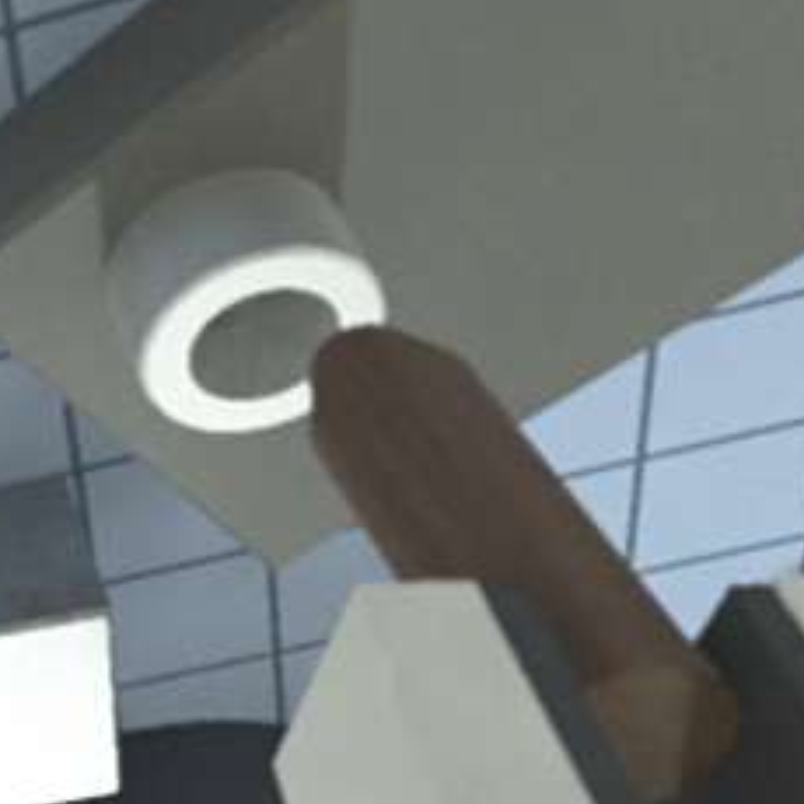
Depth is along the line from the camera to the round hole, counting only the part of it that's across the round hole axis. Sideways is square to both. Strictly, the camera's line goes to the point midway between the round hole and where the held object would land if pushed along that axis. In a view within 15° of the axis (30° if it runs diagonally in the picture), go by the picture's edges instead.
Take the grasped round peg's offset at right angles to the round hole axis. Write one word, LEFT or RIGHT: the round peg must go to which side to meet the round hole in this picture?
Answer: LEFT
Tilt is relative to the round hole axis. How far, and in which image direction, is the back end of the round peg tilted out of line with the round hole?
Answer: 4° to the right
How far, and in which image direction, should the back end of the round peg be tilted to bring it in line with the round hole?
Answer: 4° to the left
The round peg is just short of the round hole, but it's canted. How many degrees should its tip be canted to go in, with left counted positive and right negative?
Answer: -4°
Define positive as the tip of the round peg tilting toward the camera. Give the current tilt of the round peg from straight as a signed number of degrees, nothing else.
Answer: -6
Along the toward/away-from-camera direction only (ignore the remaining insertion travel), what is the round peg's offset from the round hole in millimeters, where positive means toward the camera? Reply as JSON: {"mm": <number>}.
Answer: {"mm": 6.8}
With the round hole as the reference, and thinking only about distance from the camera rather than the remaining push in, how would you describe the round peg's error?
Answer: Closer to the camera than the target
